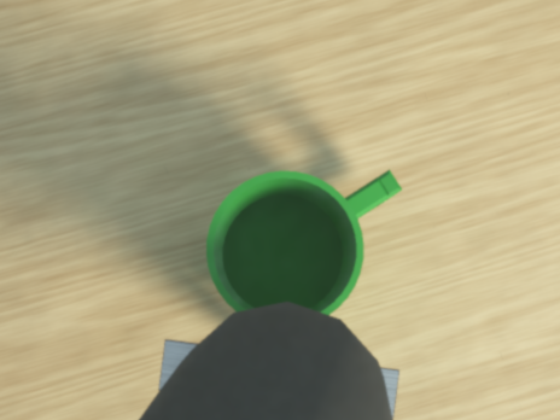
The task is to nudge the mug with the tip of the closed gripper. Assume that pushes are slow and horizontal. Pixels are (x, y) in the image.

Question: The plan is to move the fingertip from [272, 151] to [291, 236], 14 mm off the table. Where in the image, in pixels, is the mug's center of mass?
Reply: [293, 246]

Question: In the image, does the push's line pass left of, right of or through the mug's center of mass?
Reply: Through it

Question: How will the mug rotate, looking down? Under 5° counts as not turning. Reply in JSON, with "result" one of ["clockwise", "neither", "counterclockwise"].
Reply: {"result": "neither"}
